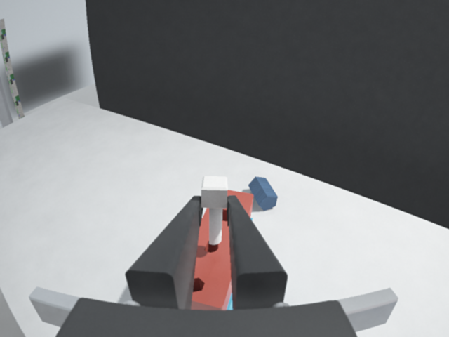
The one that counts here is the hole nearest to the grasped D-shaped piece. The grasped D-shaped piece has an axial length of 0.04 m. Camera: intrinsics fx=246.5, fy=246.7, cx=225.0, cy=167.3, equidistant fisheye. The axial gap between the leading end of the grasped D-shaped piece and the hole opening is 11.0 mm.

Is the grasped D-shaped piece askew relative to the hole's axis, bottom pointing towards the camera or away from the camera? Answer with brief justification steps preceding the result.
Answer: If it were straight, the grasped D-shaped piece would be seen about 38° from end-on
It's seen about 47° from end-on
Its upper end leans 47 - 38 = 9° away from the camera, so its bottom points towards the camera
So: towards

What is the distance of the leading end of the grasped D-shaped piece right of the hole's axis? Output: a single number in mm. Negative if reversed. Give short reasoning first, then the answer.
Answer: Bottom at (213, 239), hole at (210, 246)
Gap along the axis ≈ 11.0 mm
Pushed straight in, it lands at (213, 250)
Its miss has a component of 3.0 px right
Scale that way ≈ 1.59 px/mm
Offset = 3.0 / 1.59 = 1.9 mm
So: 1.9

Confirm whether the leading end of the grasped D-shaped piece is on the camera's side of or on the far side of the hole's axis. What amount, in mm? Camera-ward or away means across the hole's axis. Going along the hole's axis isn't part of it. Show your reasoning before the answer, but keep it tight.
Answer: Bottom at (213, 239), hole at (210, 246)
Gap along the axis ≈ 11.0 mm
Pushed straight in, it lands at (213, 250)
Its miss has a component of 4.1 px towards the camera
Scale that way ≈ 1.26 px/mm
Offset = 4.1 / 1.26 = 3.3 mm
So: camera's side, 3.3 mm

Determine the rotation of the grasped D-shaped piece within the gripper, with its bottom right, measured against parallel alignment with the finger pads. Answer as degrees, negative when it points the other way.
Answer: -3

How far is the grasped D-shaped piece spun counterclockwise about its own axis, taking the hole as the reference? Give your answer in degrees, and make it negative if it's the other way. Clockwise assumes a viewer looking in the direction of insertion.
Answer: 15

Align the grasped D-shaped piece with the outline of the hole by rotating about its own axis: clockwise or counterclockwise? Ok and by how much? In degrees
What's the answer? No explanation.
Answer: clockwise, 15°

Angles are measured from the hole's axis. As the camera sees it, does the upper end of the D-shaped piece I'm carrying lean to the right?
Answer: Yes

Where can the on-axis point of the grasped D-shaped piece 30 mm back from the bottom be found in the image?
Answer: (214, 197)

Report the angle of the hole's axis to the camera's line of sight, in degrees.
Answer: 37°

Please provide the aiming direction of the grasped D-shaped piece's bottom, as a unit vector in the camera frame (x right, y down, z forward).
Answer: [-0.04, 0.89, 0.45]

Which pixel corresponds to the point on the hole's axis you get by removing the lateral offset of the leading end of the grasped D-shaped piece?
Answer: (210, 235)
